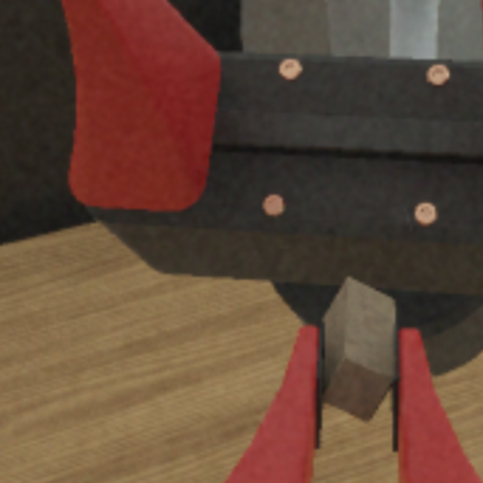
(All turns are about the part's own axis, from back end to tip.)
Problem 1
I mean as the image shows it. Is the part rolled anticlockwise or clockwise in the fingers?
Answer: Clockwise

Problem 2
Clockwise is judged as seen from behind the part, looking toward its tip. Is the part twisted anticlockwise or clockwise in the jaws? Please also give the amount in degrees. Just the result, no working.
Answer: Clockwise, 27°

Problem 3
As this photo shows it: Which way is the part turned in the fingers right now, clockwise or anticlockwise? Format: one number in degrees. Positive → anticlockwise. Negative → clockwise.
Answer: -27

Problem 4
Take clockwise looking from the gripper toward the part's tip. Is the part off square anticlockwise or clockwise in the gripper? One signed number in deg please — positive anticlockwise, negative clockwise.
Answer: -27
